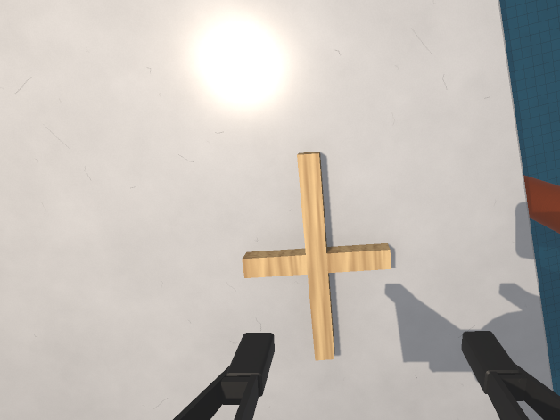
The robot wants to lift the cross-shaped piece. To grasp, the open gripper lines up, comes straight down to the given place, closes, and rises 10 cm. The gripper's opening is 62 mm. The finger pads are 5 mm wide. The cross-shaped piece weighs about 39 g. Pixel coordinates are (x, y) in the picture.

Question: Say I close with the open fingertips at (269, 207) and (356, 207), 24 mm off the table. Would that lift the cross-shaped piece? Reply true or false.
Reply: false
